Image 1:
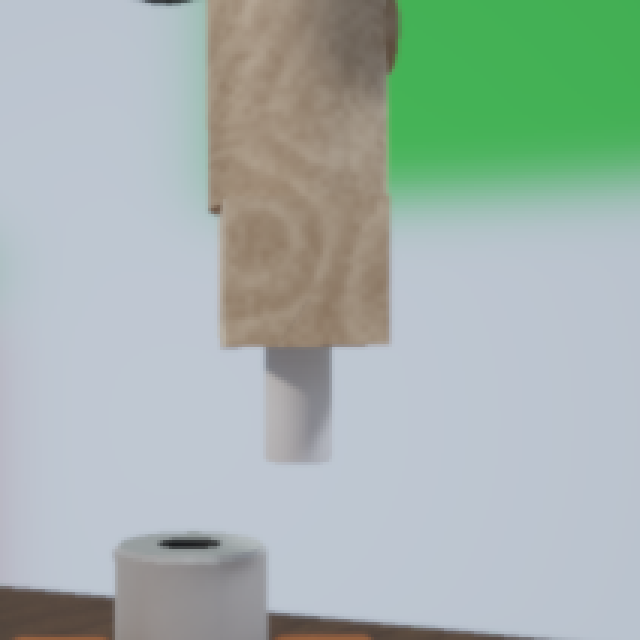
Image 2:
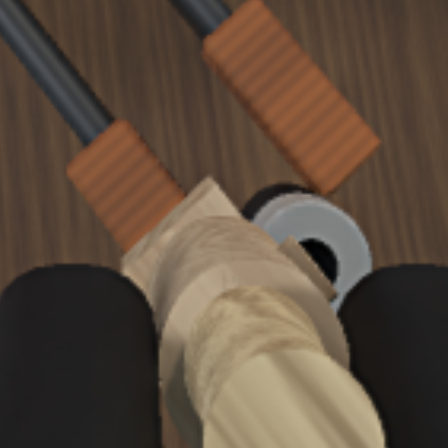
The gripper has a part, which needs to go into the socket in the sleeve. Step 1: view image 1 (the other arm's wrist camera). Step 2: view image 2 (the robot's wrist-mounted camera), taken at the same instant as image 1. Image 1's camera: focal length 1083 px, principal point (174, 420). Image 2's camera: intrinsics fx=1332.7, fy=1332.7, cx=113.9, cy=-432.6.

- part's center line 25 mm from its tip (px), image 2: (229, 312)
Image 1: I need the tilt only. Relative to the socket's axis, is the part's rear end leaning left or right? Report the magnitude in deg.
0 degrees
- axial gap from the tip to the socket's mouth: 8 mm
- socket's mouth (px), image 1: (190, 543)
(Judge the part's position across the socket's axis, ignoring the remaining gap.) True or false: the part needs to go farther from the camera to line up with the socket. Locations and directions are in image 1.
True
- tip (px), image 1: (297, 460)
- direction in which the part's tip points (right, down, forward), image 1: [0.01, 1.00, 0.06]
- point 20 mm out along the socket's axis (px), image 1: (187, 297)
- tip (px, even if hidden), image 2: (209, 267)
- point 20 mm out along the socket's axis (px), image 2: (343, 299)
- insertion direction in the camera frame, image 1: [0.01, 1.00, 0.06]
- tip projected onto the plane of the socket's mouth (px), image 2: (204, 256)
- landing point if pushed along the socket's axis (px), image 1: (297, 562)
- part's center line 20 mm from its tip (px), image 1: (296, 186)
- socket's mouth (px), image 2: (312, 267)
